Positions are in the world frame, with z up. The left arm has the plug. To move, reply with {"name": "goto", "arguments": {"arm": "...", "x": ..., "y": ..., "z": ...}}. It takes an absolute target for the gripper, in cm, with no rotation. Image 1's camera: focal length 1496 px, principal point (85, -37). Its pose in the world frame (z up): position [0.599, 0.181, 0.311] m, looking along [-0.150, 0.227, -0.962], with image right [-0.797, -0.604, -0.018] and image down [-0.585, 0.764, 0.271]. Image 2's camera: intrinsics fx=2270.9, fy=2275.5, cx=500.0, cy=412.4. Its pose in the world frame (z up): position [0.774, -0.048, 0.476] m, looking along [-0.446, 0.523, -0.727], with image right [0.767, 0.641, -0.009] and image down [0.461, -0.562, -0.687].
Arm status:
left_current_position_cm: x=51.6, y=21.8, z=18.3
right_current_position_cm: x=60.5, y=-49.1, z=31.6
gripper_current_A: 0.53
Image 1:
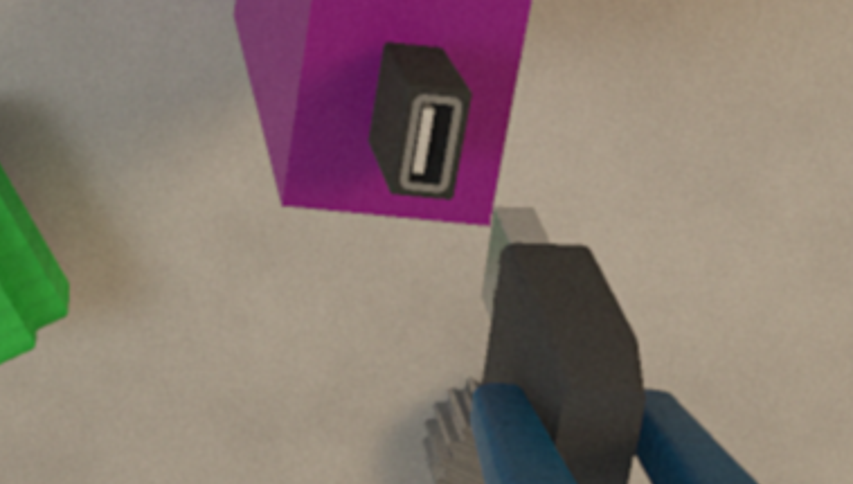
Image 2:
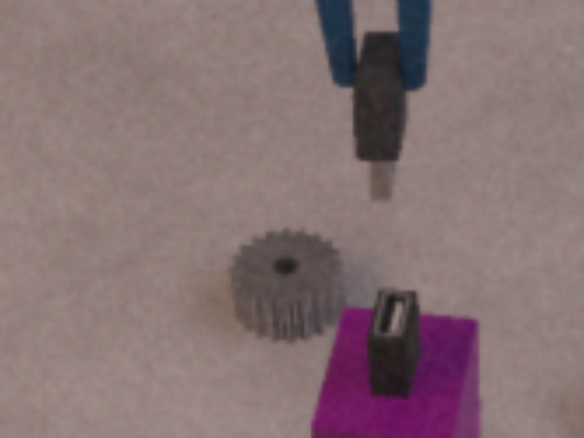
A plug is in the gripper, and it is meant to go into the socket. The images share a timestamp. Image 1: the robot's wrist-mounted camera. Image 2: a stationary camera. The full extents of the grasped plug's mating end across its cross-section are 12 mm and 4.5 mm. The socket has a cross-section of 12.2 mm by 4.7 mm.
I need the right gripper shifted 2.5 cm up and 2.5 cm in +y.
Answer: {"name": "goto", "arguments": {"arm": "right", "x": 60.5, "y": -46.6, "z": 34.1}}
